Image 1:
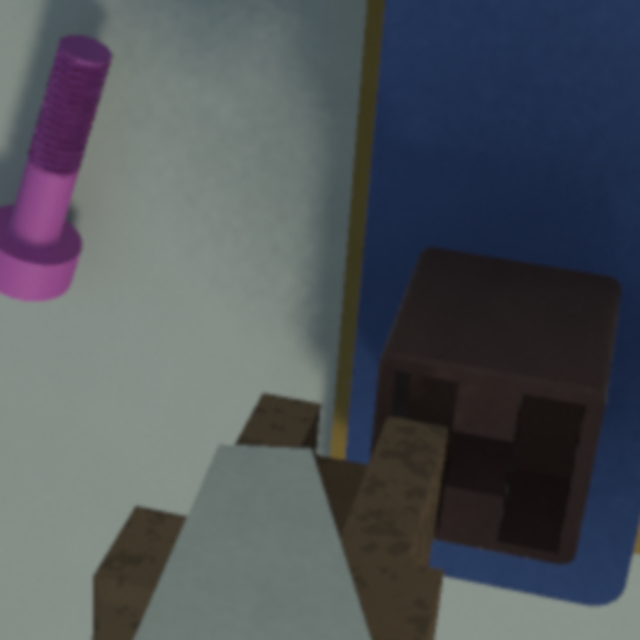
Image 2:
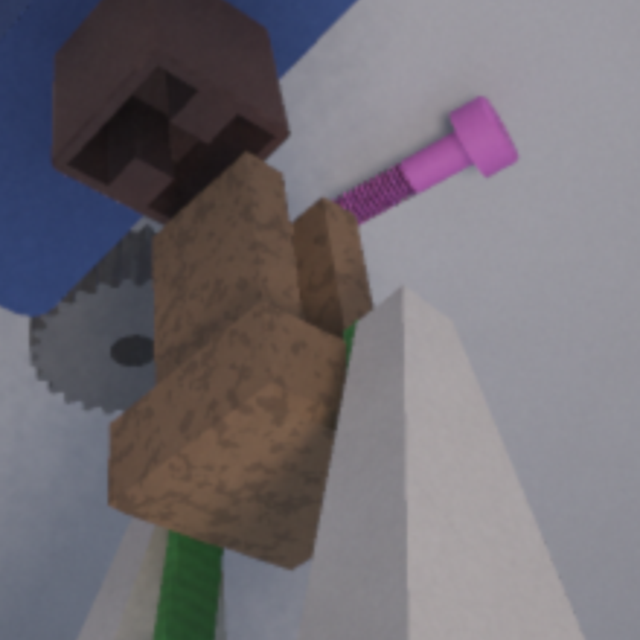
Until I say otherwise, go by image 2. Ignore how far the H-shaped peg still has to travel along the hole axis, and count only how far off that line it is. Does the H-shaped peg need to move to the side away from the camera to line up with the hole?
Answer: No
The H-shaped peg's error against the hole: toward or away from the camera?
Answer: Away
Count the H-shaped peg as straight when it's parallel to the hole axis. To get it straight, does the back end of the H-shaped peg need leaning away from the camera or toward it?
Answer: Toward the camera
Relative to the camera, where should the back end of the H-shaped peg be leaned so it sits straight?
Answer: Toward the camera
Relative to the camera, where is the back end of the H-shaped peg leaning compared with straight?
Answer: Away from the camera
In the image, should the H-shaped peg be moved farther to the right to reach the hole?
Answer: No
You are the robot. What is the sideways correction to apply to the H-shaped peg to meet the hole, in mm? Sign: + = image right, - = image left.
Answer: -7.7 mm
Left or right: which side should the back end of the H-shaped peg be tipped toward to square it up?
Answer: Right
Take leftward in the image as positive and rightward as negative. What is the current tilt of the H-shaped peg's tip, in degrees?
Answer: -2°
